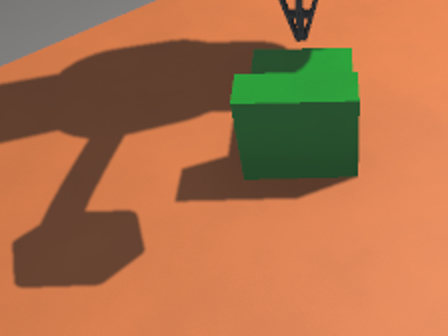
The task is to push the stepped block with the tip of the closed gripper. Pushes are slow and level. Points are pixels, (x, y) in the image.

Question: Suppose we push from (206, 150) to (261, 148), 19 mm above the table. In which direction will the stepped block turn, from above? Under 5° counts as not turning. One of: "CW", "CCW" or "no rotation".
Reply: CCW

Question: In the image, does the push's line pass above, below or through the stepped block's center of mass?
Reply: Below it

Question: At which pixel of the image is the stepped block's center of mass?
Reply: (300, 110)

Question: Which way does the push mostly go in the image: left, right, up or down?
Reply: right
